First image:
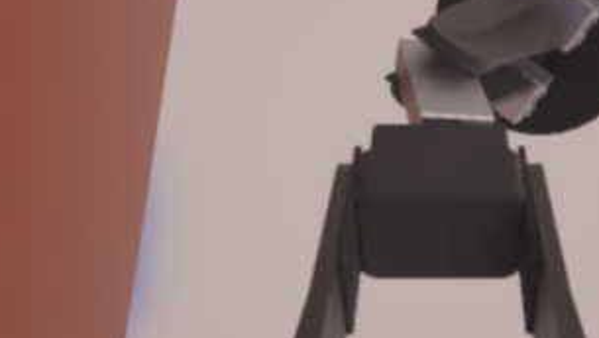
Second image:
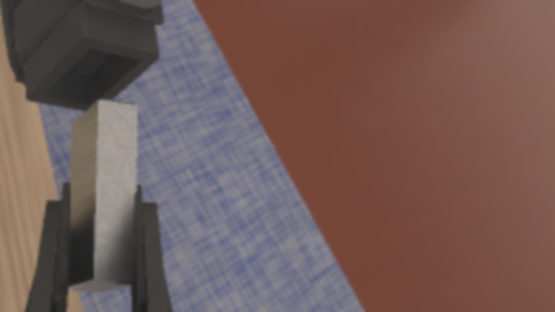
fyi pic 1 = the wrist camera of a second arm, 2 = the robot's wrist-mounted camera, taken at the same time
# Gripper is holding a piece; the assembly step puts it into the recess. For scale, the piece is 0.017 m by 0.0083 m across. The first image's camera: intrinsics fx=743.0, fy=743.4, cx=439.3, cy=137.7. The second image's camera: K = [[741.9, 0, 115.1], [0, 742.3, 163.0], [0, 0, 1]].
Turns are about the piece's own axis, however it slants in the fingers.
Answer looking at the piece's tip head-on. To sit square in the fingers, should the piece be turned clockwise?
yes

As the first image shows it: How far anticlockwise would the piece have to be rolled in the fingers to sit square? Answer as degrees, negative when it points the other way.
-20
